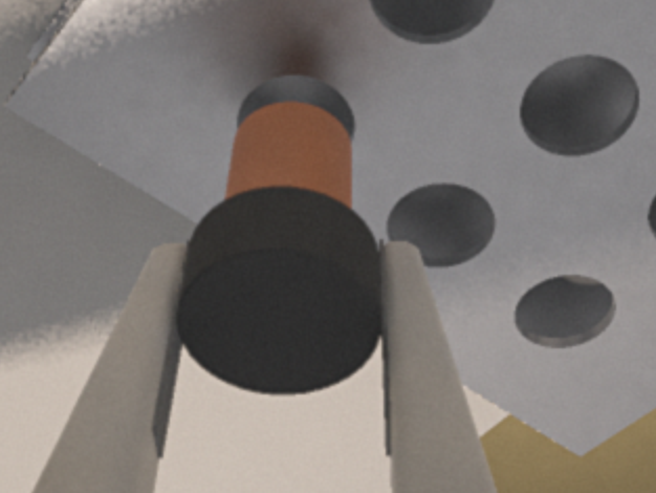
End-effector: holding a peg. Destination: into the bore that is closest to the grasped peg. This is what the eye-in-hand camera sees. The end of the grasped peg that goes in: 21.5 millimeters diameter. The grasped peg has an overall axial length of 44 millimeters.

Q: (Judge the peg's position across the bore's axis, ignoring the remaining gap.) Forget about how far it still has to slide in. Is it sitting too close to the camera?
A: Yes

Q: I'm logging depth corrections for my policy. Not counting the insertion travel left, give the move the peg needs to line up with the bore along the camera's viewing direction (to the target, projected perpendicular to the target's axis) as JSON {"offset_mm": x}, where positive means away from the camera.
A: {"offset_mm": 2.9}
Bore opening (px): [296, 126]
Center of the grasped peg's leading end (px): [292, 152]
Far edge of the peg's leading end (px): [289, 200]
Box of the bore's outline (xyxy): [236, 75, 355, 174]
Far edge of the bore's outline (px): [292, 174]
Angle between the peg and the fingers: 0 degrees
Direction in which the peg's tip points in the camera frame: [-0.02, -0.63, 0.78]
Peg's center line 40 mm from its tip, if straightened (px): [281, 307]
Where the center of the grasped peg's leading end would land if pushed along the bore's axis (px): [295, 114]
